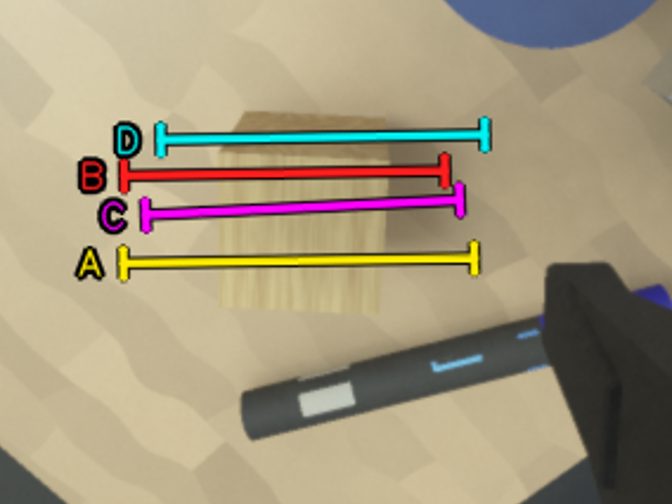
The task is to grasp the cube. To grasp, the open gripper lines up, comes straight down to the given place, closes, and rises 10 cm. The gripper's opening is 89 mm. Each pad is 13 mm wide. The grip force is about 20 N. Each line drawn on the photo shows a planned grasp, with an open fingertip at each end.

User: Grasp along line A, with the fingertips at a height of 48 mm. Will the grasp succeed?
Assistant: No
